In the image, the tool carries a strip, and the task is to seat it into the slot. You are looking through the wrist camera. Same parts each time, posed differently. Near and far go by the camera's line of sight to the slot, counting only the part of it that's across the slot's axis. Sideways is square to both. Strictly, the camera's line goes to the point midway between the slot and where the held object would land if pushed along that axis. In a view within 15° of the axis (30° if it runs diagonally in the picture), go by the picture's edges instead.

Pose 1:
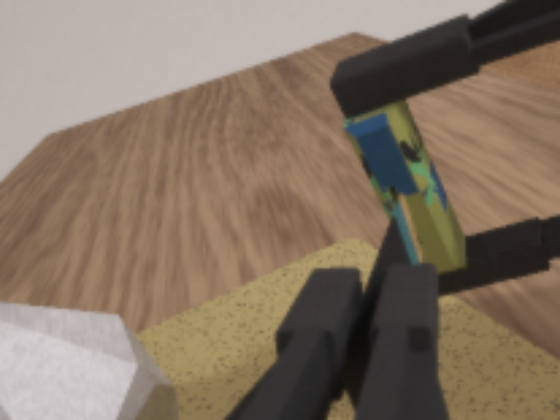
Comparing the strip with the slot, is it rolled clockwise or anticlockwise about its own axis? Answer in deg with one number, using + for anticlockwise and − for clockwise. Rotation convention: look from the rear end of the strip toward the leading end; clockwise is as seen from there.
-6
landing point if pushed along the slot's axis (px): (413, 197)
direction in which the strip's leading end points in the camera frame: [0.18, -0.59, 0.79]
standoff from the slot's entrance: 13 mm

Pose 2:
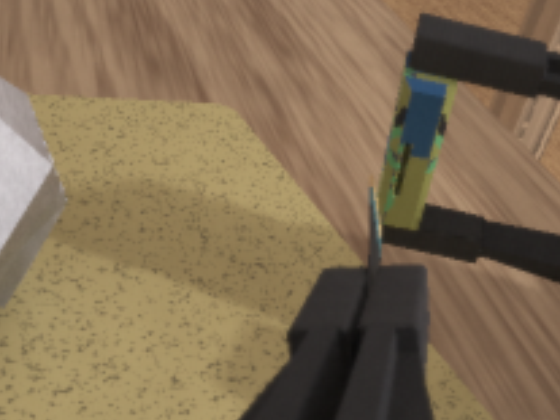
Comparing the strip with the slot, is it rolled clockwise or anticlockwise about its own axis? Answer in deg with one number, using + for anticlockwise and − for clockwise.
16
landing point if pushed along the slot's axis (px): (385, 125)
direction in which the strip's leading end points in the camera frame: [-0.01, -0.75, 0.66]
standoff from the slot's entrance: 33 mm

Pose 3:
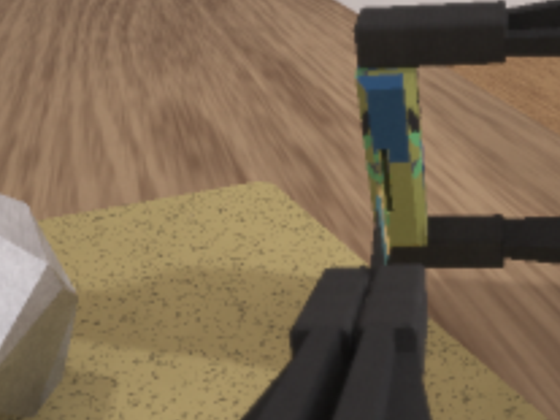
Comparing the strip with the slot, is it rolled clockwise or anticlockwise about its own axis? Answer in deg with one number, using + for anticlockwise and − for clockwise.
0
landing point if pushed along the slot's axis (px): (386, 182)
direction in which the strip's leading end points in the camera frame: [0.03, -0.66, 0.75]
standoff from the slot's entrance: 15 mm

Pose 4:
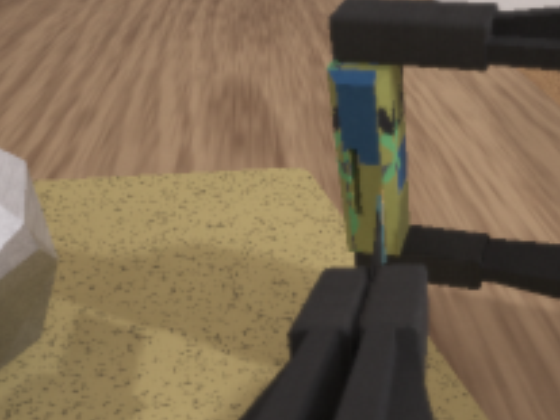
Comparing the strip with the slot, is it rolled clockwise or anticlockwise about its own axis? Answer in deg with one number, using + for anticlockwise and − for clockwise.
-1
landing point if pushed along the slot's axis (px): (386, 206)
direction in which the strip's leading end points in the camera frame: [0.03, -0.66, 0.75]
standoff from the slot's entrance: 4 mm

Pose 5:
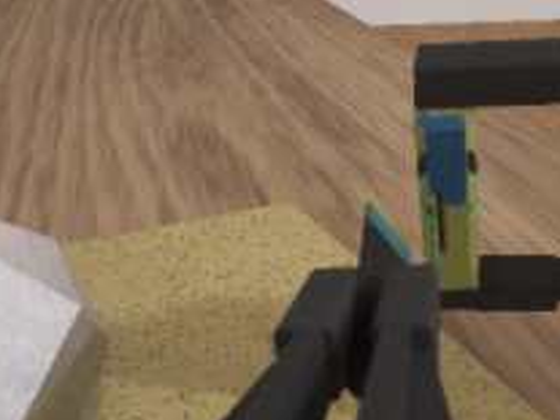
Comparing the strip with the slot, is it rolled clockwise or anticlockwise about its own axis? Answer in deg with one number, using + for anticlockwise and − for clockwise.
30
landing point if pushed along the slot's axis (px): (390, 215)
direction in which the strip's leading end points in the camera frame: [0.04, -0.64, 0.76]
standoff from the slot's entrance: 1 mm

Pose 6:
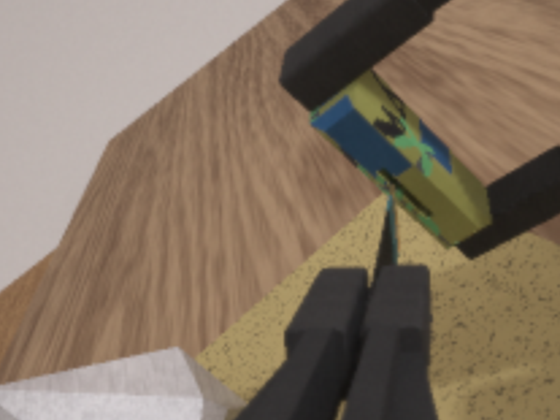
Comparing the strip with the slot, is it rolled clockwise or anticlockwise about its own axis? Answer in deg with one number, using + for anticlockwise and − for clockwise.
-35
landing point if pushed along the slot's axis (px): (395, 212)
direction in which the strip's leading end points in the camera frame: [0.11, -0.66, 0.74]
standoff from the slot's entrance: 1 mm

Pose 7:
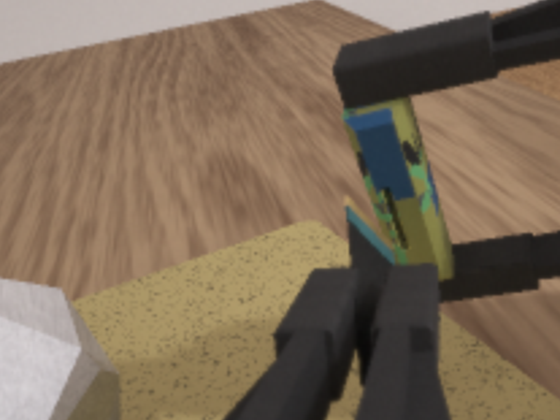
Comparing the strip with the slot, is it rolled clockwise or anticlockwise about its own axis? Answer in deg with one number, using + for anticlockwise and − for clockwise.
21
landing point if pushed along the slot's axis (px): (369, 219)
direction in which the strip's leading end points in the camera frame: [-0.10, -0.63, 0.77]
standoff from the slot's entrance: 1 mm

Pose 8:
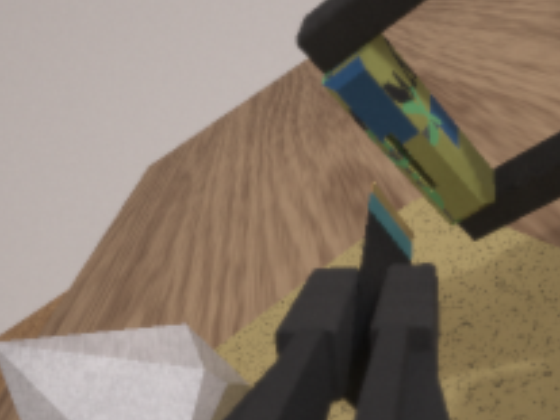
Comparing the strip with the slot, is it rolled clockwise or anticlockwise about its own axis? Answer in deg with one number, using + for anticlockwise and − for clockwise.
-7
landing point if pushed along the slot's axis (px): (395, 185)
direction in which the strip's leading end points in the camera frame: [0.06, -0.71, 0.70]
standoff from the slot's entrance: 9 mm
